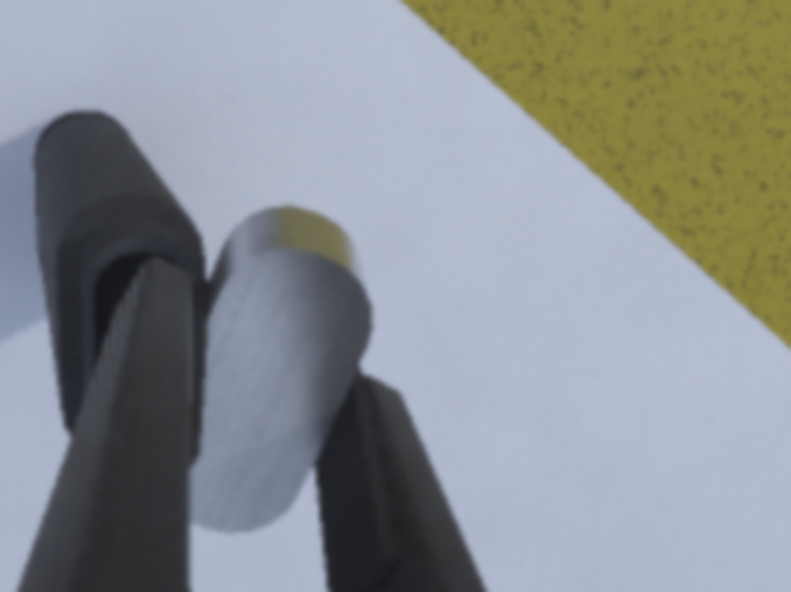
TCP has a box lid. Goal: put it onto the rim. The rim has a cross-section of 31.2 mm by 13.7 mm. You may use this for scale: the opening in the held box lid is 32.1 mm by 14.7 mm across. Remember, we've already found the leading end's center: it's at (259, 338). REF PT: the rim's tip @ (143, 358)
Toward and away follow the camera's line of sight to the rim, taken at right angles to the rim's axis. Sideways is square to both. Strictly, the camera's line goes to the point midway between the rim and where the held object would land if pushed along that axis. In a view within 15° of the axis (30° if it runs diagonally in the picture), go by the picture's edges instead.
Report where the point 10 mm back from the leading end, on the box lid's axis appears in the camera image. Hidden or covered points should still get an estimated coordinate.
(260, 375)

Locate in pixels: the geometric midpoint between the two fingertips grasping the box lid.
(260, 350)

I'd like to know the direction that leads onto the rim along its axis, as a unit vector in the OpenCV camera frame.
[-0.20, -0.09, 0.98]

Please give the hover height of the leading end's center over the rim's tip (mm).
10.2 mm

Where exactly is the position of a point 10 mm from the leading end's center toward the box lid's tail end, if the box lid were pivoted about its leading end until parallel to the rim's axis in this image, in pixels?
(276, 363)

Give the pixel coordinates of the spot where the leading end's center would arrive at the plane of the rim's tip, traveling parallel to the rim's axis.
(243, 315)

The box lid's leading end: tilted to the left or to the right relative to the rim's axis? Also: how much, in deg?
Right, 13°

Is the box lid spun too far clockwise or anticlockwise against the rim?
clockwise

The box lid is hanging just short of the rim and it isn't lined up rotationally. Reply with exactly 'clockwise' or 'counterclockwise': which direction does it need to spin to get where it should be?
counterclockwise

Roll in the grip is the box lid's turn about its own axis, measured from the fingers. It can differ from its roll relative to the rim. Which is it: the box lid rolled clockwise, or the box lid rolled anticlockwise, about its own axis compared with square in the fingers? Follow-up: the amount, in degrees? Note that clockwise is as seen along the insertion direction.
Anticlockwise, 8°
